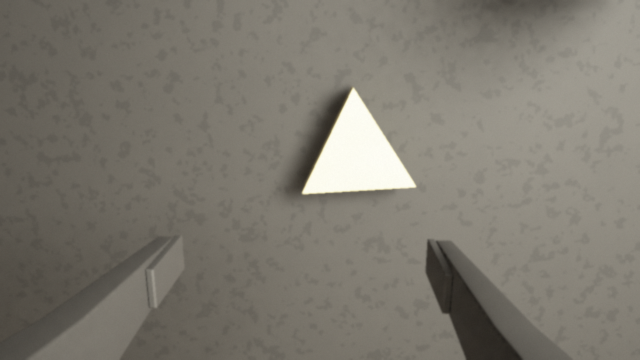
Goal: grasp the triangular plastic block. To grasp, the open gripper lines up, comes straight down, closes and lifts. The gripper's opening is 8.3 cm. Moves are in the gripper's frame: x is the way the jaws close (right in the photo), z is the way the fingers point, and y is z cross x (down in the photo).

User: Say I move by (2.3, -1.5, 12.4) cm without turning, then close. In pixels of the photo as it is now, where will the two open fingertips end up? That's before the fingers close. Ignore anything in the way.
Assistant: (286, 144) and (428, 145)

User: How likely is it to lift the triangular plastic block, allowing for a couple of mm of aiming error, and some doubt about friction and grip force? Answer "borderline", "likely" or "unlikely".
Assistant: borderline

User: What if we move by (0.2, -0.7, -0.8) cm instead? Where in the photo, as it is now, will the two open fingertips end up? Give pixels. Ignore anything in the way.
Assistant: (182, 241) and (439, 245)

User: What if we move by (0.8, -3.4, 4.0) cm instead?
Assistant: (227, 134) and (432, 136)

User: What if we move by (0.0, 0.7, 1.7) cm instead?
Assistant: (198, 250) and (416, 253)

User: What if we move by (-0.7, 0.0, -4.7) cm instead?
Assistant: (98, 326) and (431, 332)

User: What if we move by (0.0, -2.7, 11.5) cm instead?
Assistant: (242, 125) and (391, 126)

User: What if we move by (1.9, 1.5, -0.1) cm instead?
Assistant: (241, 292) and (480, 296)

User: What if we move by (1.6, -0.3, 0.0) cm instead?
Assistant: (228, 244) and (473, 248)
